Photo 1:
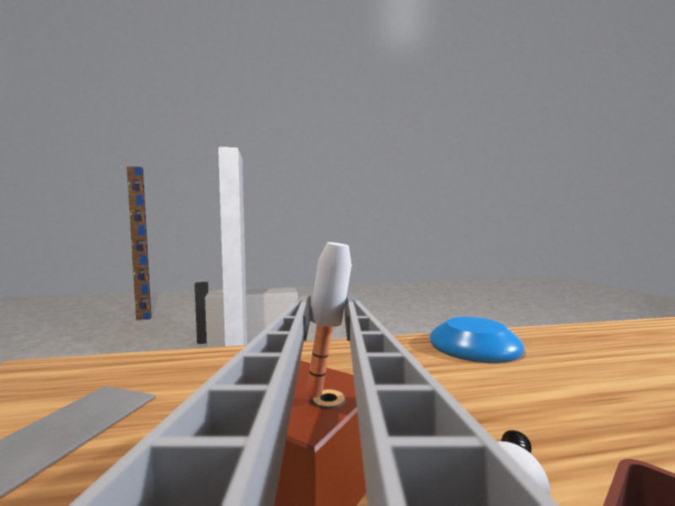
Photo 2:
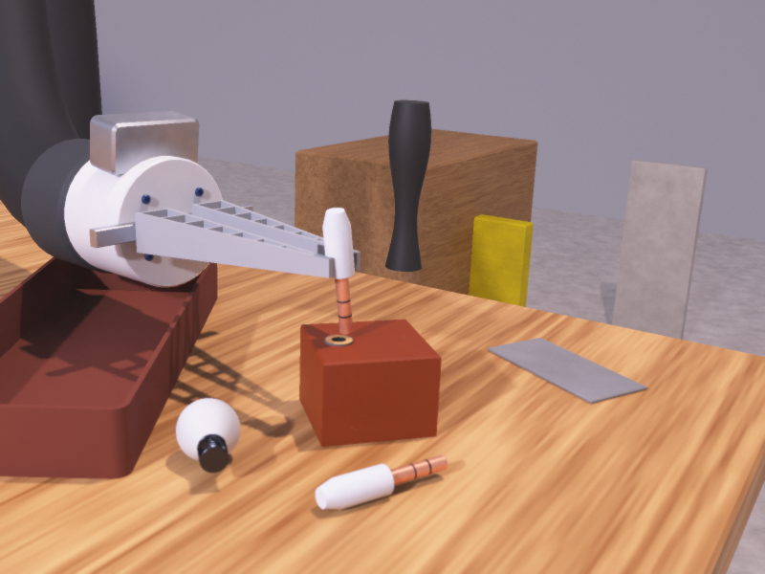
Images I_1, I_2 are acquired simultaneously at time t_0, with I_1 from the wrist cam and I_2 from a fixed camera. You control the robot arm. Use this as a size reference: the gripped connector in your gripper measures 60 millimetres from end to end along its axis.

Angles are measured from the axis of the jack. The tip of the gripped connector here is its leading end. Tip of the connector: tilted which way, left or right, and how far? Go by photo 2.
6° to the right
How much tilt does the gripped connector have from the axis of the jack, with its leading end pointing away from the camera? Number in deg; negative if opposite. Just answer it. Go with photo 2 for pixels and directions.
6
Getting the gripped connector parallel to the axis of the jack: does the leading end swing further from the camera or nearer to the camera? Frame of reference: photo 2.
Nearer
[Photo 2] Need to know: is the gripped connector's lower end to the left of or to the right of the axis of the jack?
Right
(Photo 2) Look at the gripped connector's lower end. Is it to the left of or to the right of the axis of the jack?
Right
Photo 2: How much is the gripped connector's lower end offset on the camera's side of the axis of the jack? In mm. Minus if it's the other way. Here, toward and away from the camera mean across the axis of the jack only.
-4.7
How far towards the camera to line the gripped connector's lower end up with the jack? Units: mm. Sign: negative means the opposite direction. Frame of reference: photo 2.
4.7
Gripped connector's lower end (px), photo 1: [313, 394]
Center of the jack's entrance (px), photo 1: [328, 397]
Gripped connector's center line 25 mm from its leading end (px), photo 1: [323, 333]
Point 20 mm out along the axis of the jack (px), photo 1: [328, 348]
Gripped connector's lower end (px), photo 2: [346, 333]
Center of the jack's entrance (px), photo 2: [338, 339]
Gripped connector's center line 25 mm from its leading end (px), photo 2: [342, 283]
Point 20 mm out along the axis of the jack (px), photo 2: [340, 298]
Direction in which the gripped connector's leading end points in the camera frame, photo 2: [0.07, 0.92, 0.39]
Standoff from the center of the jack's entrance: 1.6 mm
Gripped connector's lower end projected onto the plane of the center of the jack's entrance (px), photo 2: [346, 336]
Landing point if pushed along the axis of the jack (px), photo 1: [313, 398]
